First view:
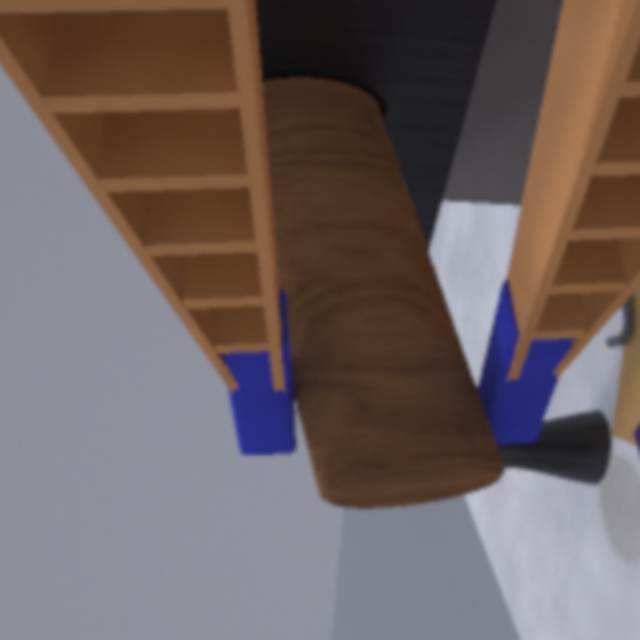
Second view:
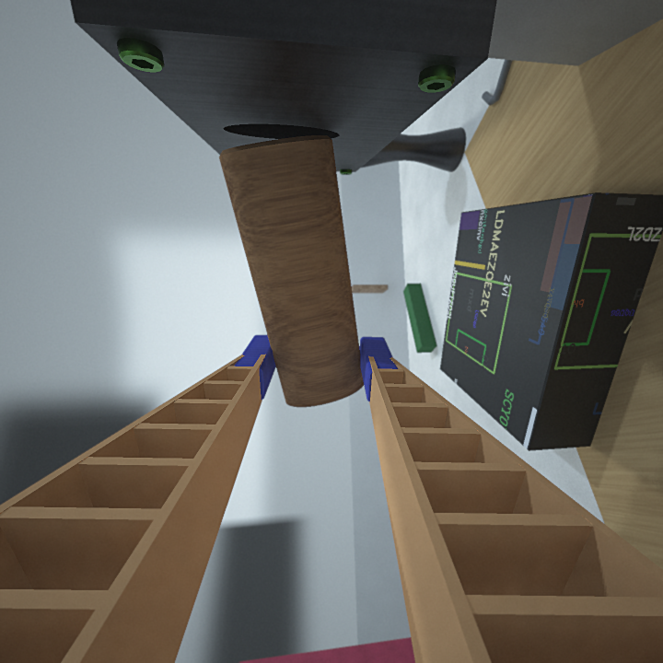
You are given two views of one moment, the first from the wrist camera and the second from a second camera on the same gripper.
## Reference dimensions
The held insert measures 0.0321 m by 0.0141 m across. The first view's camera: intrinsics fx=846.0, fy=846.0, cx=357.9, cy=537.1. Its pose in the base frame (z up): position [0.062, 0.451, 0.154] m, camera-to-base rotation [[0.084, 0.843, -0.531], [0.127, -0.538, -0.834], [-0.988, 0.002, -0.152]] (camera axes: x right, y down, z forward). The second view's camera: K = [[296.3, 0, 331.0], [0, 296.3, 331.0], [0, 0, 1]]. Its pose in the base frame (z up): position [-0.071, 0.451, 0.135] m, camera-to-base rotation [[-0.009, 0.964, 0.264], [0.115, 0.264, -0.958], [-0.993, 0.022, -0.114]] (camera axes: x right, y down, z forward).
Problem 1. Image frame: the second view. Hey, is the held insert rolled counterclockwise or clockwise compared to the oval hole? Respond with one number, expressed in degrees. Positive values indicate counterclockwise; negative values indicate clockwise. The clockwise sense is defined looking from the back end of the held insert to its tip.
-5
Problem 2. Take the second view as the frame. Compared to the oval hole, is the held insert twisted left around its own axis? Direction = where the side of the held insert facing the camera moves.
No
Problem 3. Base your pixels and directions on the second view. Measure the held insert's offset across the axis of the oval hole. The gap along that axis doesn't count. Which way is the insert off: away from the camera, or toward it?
toward
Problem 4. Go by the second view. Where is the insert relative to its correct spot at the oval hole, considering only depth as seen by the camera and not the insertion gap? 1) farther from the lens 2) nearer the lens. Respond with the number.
2
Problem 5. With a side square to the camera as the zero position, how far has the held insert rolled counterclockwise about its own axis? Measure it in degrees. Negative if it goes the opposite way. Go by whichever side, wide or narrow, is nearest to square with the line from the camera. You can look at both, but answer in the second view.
-4
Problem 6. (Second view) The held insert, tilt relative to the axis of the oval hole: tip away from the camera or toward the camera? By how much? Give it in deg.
3° toward
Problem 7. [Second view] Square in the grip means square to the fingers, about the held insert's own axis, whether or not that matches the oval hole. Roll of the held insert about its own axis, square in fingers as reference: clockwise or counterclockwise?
Clockwise
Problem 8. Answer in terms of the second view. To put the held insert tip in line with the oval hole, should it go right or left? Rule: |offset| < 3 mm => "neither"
neither
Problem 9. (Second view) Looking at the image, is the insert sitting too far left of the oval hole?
Yes
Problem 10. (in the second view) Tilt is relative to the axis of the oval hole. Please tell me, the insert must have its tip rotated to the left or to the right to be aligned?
To the right.
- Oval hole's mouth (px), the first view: x=308, y=105
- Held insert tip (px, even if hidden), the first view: x=300, y=106
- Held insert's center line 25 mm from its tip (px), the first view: x=329, y=201
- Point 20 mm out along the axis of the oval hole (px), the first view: x=313, y=173
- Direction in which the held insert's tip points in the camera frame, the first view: [-0.24, -0.90, 0.37]
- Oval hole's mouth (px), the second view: x=282, y=132
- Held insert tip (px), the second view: x=275, y=143
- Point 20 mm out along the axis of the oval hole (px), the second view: x=285, y=209
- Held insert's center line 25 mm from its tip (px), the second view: x=294, y=236
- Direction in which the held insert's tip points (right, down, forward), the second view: [-0.15, -0.90, -0.41]
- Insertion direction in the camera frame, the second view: [0.02, -0.94, -0.34]
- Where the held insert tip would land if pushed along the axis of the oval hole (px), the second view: x=275, y=130
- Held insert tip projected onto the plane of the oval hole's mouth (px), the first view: x=300, y=95
